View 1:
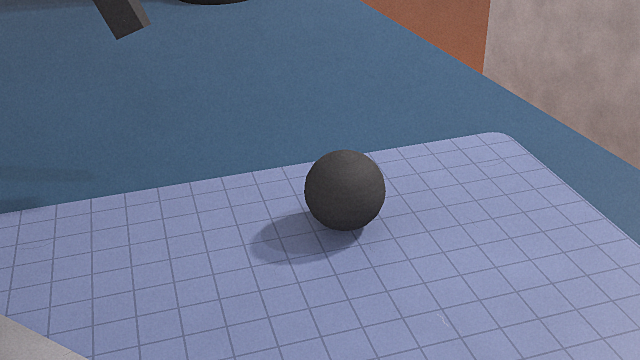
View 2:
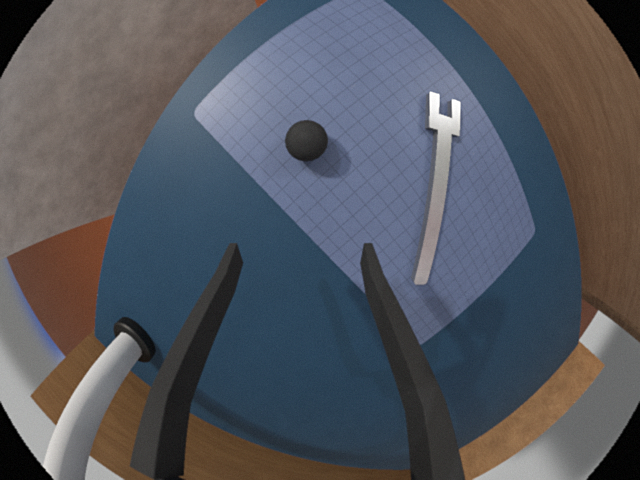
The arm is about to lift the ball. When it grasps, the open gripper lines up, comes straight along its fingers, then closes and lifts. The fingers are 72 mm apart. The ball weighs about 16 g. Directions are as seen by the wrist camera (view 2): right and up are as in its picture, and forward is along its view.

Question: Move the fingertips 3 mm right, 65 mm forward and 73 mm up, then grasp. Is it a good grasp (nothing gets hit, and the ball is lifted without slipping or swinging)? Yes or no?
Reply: No

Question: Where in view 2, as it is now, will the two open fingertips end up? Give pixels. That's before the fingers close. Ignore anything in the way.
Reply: (271, 168) and (350, 167)

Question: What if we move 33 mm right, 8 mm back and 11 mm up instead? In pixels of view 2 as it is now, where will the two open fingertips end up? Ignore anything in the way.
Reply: (293, 233) and (419, 233)

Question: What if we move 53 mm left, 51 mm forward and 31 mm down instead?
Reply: (207, 283) and (285, 287)
